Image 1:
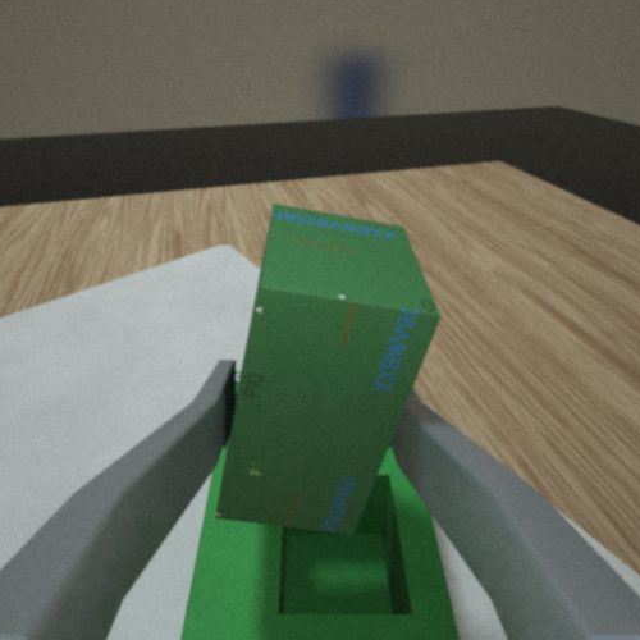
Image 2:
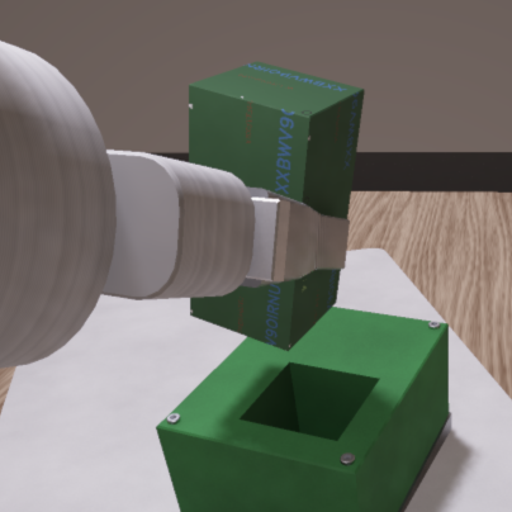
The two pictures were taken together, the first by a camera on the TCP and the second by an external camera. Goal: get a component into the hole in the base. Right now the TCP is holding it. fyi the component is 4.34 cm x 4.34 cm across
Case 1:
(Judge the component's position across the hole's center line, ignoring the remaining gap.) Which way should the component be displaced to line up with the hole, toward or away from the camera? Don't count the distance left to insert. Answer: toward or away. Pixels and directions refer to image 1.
toward
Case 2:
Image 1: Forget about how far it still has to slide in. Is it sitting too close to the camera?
No
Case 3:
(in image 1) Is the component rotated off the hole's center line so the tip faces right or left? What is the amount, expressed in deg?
11 deg left
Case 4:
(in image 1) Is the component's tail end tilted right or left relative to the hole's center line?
Right
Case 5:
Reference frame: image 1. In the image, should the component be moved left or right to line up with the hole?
Right
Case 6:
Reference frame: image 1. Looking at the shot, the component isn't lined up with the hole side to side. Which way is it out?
Left
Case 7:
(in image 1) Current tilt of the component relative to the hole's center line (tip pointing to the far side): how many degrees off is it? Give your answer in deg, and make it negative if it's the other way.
-3
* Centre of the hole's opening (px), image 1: (340, 536)
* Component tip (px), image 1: (287, 459)
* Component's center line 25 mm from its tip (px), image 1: (301, 409)
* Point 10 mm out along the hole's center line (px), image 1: (341, 521)
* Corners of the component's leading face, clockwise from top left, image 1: (235, 398), (342, 413), (353, 535), (214, 519)
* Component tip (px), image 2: (265, 309)
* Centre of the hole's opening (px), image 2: (311, 398)
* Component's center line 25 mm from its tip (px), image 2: (269, 254)
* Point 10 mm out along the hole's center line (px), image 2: (308, 378)
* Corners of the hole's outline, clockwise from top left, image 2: (289, 361), (380, 378), (337, 441), (238, 419)
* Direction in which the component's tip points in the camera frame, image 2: [-0.13, 0.80, 0.59]
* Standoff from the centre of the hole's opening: 36 mm
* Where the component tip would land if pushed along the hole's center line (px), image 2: (277, 381)
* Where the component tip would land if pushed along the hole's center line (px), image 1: (289, 516)
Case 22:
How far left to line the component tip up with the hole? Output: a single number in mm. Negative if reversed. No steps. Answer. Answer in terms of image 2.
-13
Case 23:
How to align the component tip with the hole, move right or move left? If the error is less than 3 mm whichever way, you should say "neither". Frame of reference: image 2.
Right
